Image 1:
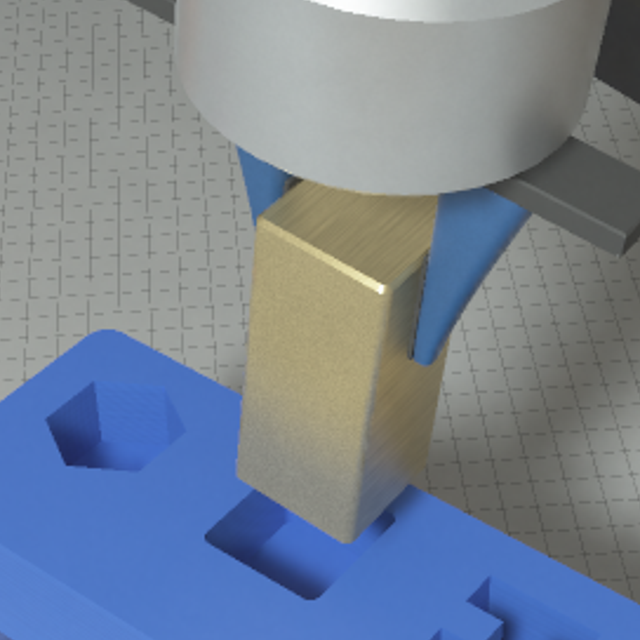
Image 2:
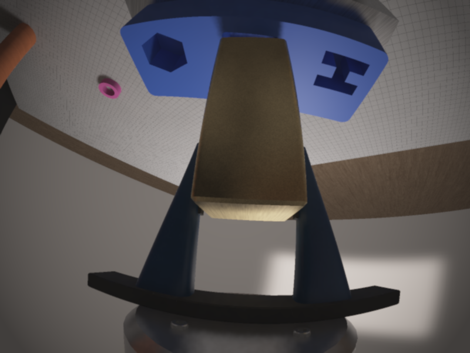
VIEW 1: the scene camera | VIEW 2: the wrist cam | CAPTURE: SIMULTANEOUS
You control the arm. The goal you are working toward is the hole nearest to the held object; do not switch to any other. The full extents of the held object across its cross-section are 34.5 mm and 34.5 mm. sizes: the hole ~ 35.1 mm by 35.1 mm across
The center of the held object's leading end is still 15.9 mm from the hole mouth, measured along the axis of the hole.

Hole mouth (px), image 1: (300, 528)
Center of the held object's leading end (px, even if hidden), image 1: (331, 470)
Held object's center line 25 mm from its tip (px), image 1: (341, 401)
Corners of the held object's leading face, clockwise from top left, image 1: (238, 477), (317, 402), (422, 465), (346, 544)
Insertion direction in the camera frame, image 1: [0.01, 0.76, 0.65]
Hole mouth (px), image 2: (249, 56)
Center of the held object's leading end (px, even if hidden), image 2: (253, 61)
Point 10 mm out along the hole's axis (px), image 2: (247, 65)
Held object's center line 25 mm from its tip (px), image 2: (252, 91)
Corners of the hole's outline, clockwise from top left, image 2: (221, 31), (280, 37), (273, 79), (225, 73)
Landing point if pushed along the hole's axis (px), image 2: (256, 47)
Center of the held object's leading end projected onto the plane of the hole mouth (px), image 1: (331, 516)

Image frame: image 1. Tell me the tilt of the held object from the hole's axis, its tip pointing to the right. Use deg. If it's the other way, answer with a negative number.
-5

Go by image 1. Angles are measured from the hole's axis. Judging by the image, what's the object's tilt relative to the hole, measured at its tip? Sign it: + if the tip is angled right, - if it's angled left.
-5°

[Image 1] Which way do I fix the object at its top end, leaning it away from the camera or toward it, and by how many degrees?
Away from the camera, 5°

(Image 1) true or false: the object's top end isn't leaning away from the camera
true

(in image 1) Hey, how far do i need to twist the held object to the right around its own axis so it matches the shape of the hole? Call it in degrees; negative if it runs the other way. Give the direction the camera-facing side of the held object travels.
-2

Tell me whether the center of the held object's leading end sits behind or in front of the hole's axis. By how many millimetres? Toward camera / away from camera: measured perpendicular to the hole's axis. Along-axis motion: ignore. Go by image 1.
Behind, 3.7 mm

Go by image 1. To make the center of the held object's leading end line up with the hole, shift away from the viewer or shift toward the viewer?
Toward
